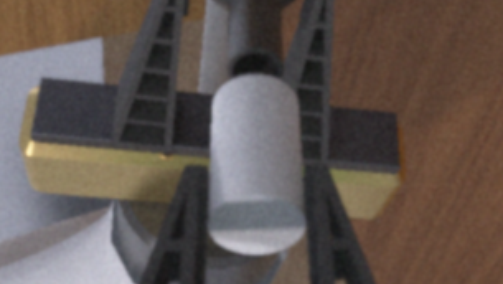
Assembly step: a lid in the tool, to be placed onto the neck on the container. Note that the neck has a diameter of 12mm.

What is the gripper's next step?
It's lined up and straight, so slide it straight on.
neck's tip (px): [255, 71]
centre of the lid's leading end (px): [255, 105]
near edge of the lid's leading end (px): [255, 73]
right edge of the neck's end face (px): [284, 70]
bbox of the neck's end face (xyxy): [226, 48, 284, 92]
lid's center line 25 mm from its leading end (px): [256, 204]
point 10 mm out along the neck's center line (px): [255, 104]
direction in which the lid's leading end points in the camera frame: [-0.02, -0.74, 0.67]

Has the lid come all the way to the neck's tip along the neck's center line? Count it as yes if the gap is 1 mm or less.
no
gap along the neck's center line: 10.2 mm
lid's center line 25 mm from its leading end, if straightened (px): [256, 204]
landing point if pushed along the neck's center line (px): [255, 71]
